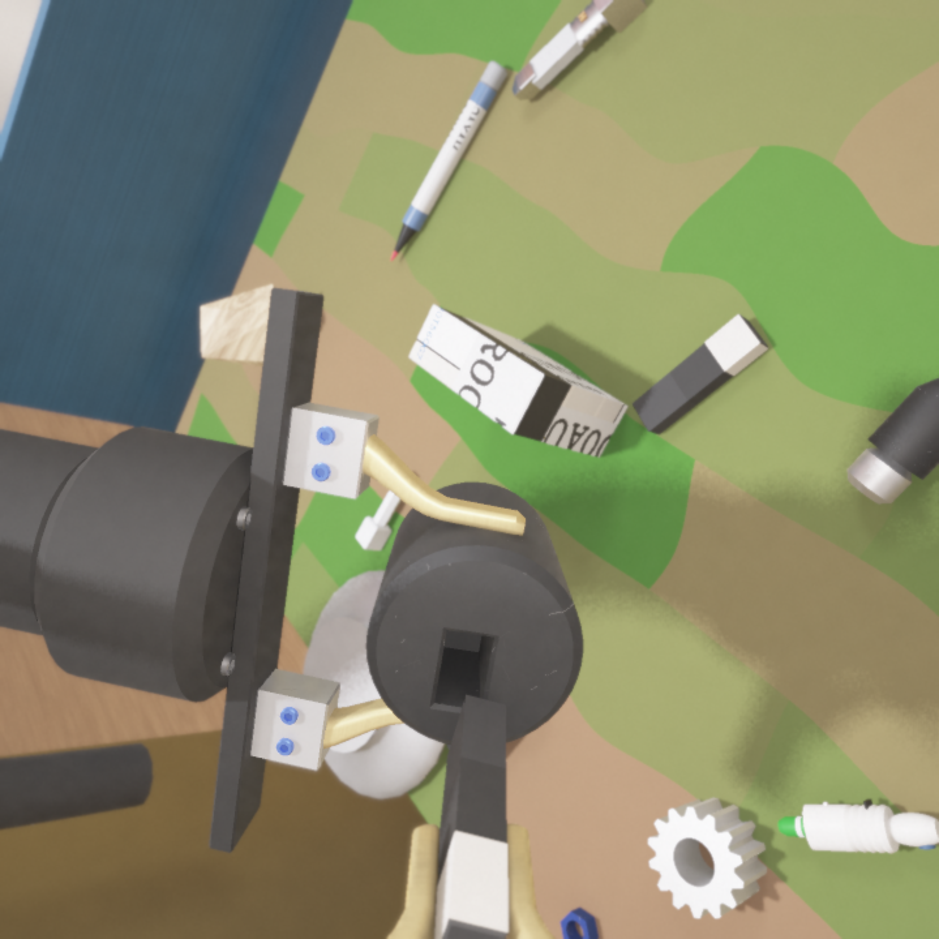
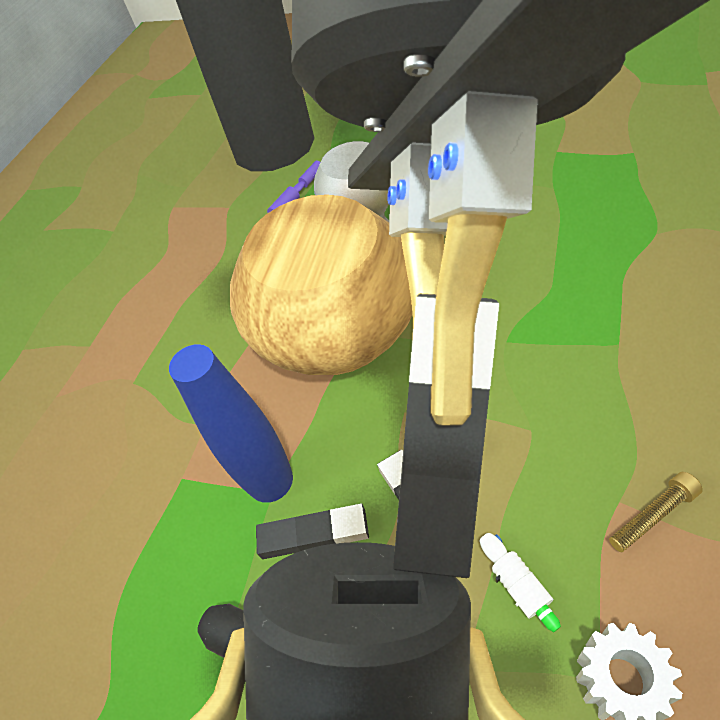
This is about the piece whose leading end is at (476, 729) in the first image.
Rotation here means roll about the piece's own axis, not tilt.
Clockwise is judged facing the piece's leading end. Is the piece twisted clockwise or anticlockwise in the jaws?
Anticlockwise
